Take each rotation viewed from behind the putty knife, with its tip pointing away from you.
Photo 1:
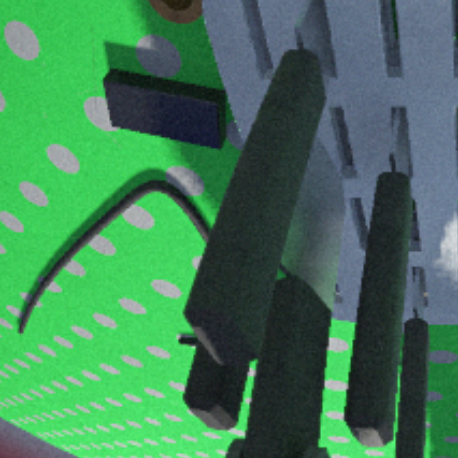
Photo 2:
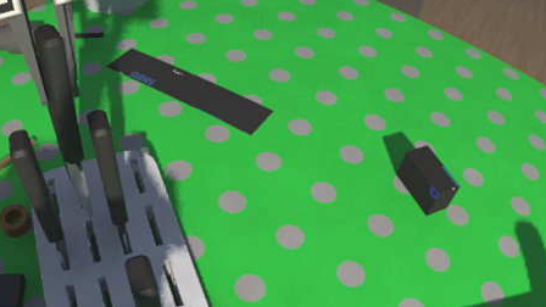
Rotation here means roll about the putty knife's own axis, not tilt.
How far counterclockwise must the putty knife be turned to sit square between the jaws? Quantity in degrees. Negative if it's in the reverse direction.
-14
